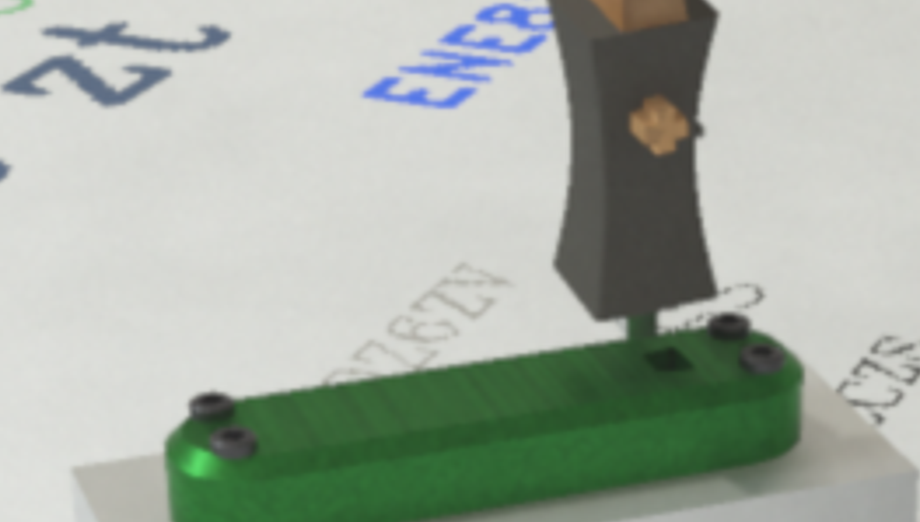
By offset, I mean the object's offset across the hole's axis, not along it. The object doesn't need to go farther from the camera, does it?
No, it doesn't.

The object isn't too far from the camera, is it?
Yes, it is.

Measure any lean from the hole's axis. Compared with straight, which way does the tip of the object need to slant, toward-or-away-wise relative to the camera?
Toward the camera

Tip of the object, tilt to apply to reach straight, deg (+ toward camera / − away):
6°

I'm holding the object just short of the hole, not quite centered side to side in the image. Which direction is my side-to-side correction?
Rightward.
